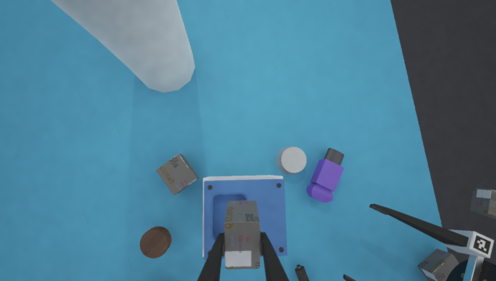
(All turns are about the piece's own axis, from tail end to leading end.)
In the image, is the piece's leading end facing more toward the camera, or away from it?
away
